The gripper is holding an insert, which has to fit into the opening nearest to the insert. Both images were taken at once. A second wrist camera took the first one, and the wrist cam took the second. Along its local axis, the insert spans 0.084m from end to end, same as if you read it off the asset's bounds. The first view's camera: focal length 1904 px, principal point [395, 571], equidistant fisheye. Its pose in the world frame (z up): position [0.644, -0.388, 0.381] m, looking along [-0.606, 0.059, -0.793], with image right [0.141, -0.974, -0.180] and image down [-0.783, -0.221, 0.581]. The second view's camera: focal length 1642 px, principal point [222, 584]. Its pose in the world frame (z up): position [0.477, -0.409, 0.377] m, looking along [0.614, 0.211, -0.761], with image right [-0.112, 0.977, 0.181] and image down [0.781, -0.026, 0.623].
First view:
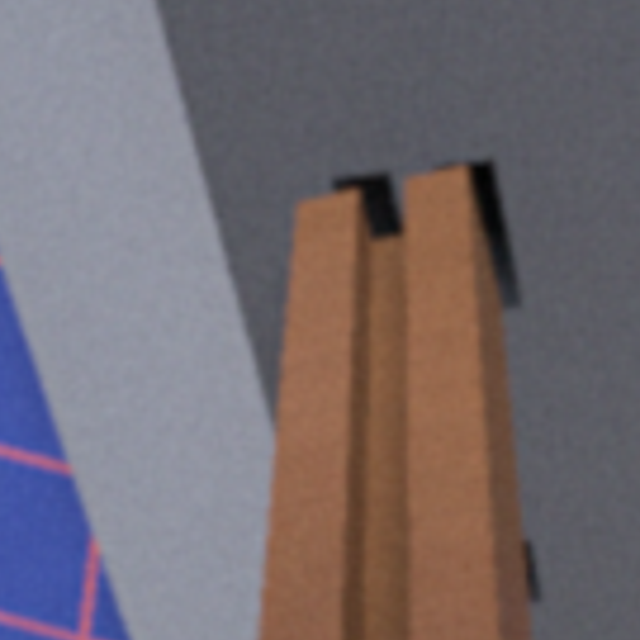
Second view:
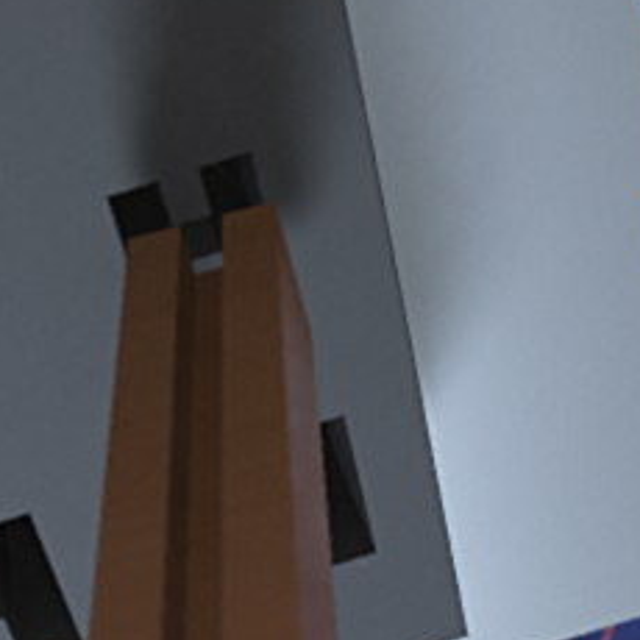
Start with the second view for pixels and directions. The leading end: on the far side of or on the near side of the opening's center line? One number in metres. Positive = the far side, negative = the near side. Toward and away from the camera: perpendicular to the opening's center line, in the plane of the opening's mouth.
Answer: 0.0024
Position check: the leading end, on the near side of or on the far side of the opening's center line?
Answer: far side
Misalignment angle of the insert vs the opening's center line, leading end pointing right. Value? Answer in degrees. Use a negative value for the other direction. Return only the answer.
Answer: 9.5
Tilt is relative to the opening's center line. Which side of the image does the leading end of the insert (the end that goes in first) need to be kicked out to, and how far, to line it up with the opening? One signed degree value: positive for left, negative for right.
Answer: 9.5°
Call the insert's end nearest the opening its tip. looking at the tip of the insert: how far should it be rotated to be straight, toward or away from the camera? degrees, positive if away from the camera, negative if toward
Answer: -4.5°
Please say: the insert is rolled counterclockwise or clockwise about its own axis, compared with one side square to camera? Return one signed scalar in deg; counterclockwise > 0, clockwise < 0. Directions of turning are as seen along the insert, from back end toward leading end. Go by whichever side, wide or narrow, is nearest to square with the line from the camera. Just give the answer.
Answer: 15.6
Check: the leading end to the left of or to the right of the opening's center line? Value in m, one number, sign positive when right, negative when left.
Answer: 0.0009
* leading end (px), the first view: [401, 252]
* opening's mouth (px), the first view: [428, 243]
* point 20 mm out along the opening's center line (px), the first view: [390, 342]
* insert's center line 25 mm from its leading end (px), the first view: [402, 395]
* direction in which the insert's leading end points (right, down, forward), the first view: [0.00, -0.61, 0.79]
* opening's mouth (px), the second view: [197, 239]
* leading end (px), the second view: [221, 282]
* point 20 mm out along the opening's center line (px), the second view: [231, 332]
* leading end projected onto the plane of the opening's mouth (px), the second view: [211, 254]
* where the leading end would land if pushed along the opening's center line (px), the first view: [413, 223]
